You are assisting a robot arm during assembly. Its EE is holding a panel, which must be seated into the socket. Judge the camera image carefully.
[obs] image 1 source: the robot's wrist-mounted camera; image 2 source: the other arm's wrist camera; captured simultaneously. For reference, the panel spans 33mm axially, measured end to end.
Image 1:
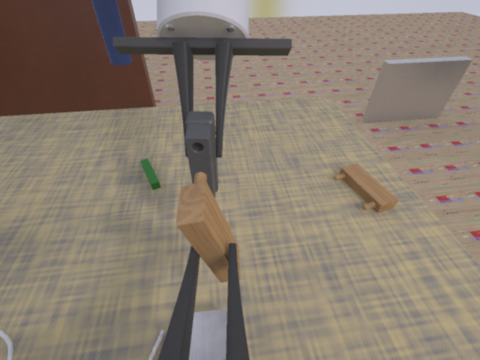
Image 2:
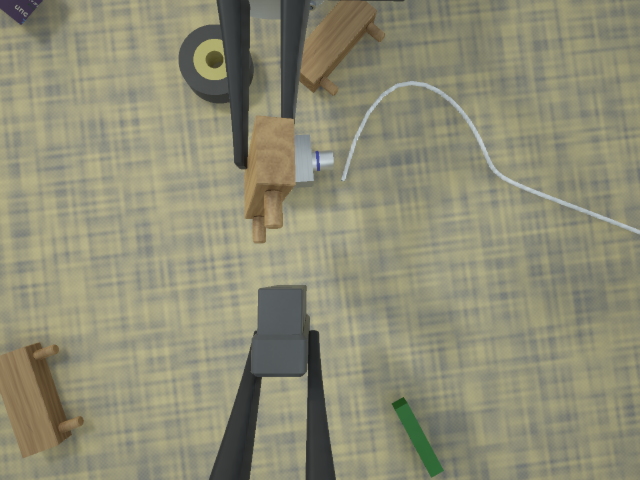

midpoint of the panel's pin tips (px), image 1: [214, 202]
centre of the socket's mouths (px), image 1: [201, 176]
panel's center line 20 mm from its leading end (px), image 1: [214, 234]
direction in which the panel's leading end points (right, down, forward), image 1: [-0.05, -0.73, 0.68]
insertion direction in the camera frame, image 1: [-0.01, -0.73, 0.68]
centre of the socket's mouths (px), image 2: [287, 286]
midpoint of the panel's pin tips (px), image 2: [265, 236]
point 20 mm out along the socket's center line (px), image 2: [288, 231]
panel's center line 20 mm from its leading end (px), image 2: [264, 184]
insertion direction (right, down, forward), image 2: [-0.01, 1.00, -0.09]
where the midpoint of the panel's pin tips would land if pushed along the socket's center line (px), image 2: [264, 285]
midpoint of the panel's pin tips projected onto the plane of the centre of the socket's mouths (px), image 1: [216, 179]
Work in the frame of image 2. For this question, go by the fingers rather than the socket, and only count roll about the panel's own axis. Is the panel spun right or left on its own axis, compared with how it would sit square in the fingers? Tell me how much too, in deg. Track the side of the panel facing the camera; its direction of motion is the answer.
14.9° right
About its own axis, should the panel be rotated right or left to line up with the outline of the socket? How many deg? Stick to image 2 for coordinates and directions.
14.9° left
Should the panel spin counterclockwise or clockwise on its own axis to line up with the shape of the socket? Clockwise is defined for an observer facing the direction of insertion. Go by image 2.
clockwise
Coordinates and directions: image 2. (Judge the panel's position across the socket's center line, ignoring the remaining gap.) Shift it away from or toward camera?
Toward
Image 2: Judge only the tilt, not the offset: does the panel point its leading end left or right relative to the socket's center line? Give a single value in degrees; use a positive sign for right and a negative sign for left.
2.1
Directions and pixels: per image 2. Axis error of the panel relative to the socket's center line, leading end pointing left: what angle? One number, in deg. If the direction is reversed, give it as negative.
-2.1
